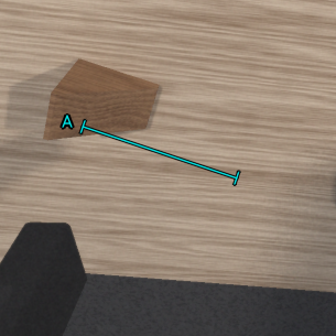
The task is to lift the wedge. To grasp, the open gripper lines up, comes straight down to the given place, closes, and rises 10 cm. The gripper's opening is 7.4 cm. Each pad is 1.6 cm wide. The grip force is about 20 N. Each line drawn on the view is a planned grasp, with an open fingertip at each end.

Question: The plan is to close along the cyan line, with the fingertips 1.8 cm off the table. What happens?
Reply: A finger hits the wedge on the way in.
